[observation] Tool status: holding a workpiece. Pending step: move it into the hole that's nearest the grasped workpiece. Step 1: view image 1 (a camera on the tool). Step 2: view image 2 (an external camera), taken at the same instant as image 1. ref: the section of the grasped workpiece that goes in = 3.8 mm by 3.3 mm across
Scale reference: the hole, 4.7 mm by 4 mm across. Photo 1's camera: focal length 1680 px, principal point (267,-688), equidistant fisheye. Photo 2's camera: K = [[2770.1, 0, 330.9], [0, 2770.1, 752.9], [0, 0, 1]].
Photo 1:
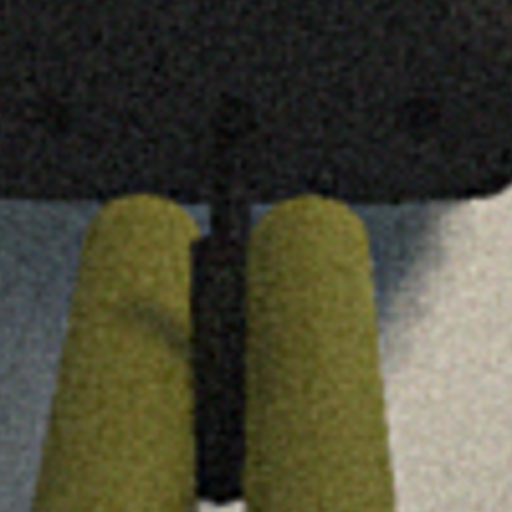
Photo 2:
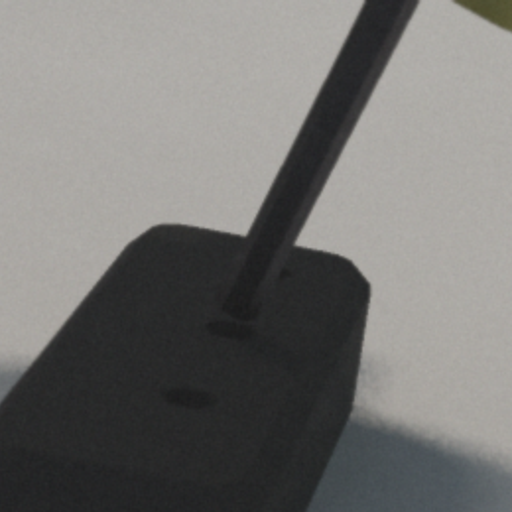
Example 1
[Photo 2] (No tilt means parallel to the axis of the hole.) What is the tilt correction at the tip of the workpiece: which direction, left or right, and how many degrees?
Right, 18°

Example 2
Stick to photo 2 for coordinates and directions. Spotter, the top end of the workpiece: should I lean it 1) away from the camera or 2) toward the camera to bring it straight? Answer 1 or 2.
1
